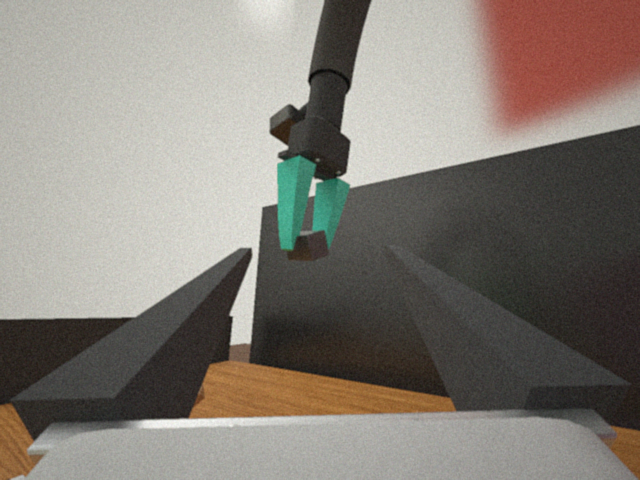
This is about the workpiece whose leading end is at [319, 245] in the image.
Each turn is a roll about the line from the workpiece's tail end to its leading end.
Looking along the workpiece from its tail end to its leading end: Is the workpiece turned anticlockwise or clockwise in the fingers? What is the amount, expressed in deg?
25° clockwise
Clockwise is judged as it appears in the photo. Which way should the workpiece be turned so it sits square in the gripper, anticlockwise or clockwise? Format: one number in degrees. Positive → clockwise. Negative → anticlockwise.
25
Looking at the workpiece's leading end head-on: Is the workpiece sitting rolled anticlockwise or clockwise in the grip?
anticlockwise
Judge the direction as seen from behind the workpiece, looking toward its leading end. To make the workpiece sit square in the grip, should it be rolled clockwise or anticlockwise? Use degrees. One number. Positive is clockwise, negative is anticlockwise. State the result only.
-25
